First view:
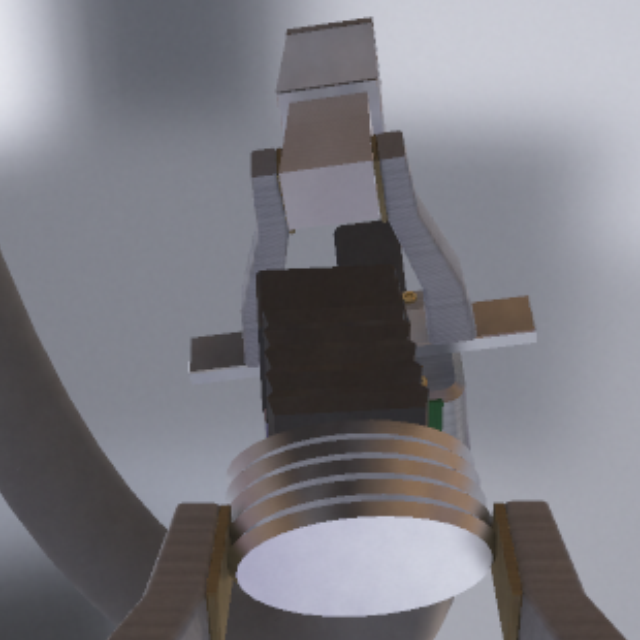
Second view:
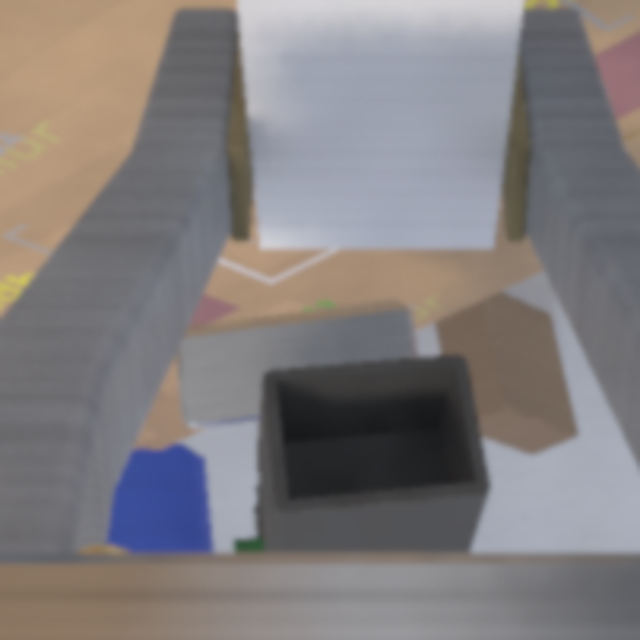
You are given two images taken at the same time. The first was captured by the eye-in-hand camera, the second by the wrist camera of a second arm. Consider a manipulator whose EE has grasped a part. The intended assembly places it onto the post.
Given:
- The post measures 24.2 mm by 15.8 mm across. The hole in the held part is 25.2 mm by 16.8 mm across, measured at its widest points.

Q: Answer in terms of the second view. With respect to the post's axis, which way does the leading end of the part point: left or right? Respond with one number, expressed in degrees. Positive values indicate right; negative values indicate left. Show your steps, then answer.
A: Leading end at (374, 430)
30 mm back along its center line: (357, 520)
If it were straight, that would be at (373, 510)
The difference has a component of 15.9 px left
At about 6.75 px/mm, that's 15.9 / 6.75 = 2.4 mm
Its rear end leans asin(2.4 / 30) = 5° that way, so its leading end points right
Answer: +5
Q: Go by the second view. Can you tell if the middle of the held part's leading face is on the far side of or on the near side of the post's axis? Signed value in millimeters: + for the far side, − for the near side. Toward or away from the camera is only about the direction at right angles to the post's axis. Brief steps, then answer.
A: Leading end at (374, 430), post at (376, 181)
Gap along the axis ≈ 64.5 mm
Pushed straight on, it lands at (378, 190)
Its miss has a component of 9.0 px to the near side
Scale that way ≈ 8.27 px/mm
Offset = 9.0 / 8.27 = 1.1 mm
Answer: -1.1
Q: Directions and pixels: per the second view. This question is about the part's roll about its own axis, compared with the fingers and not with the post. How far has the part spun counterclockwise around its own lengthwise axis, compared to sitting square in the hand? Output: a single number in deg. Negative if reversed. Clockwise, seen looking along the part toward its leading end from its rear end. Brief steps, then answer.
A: Across its leading end, its midline runs from (268, 440) to (479, 421)
Square in the fingers, that would run from (268, 440) to (479, 421)
So it's rolled about 0°
Answer: 0
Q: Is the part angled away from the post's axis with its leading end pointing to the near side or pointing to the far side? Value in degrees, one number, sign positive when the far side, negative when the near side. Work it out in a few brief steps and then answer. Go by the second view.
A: Leading end at (374, 430)
30 mm back along its center line: (357, 520)
If it were straight, that would be at (373, 510)
The difference has a component of 10.7 px to the near side
At about 6.8 px/mm, that's 10.7 / 6.8 = 1.6 mm
Its rear end leans asin(1.6 / 30) = 3° that way, so its leading end points to the far side
Answer: +3
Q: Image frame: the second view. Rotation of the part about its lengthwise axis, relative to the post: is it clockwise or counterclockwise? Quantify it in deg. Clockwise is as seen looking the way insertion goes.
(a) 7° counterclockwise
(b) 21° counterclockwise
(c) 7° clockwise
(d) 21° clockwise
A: c
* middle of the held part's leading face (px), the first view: (326, 310)
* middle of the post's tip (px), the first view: (329, 195)
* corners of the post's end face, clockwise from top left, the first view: (278, 173), (372, 160), (379, 217), (288, 230)
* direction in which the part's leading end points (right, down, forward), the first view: [-0.08, -0.53, 0.85]
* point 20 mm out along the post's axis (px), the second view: (375, 268)
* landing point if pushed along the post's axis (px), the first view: (329, 199)
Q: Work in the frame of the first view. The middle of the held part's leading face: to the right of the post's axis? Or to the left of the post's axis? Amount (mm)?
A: 0.0 mm
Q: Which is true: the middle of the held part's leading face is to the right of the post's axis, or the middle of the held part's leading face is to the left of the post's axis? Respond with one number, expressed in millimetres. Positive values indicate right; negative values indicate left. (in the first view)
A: 0.0
